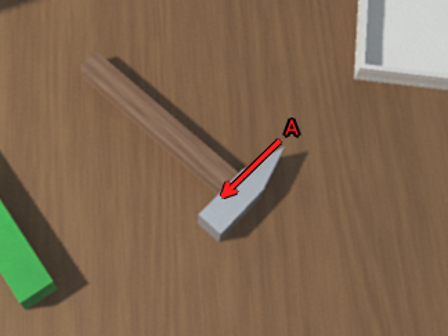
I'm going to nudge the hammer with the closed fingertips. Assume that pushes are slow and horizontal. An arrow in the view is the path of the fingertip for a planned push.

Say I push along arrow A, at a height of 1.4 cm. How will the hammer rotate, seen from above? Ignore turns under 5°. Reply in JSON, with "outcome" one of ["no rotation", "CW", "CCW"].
{"outcome": "no rotation"}
